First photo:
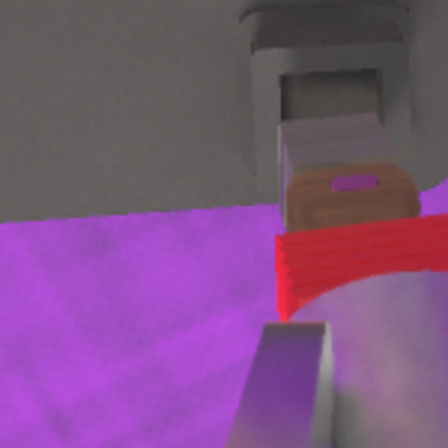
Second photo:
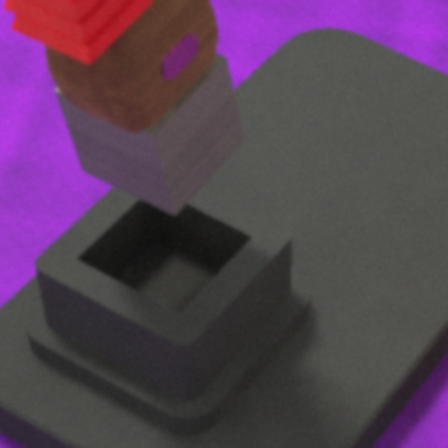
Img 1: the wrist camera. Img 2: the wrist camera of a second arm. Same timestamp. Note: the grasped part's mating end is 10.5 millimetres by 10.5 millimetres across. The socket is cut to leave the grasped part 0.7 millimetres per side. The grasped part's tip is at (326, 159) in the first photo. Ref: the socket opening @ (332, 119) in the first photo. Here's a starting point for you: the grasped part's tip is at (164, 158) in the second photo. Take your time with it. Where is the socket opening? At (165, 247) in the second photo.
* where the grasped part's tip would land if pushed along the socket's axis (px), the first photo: (321, 123)
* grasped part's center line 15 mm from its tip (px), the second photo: (130, 33)
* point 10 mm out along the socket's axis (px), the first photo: (338, 154)
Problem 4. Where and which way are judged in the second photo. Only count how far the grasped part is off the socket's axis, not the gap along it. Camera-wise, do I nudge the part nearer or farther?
nearer
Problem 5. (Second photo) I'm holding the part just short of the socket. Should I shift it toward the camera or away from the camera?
I should shift it toward the camera.
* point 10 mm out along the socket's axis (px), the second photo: (158, 172)
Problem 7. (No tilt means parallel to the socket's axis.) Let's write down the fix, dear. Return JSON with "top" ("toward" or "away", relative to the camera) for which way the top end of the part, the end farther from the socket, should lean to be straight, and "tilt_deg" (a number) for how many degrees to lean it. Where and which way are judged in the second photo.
{"top": "away", "tilt_deg": 3}
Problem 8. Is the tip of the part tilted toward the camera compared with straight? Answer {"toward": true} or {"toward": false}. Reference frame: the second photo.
{"toward": false}
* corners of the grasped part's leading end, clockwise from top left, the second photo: (153, 104), (240, 143), (175, 216), (87, 173)
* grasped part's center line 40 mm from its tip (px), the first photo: (424, 404)
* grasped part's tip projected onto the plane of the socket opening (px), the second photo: (171, 237)
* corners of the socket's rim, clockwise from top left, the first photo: (279, 74), (382, 68), (384, 163), (283, 170)
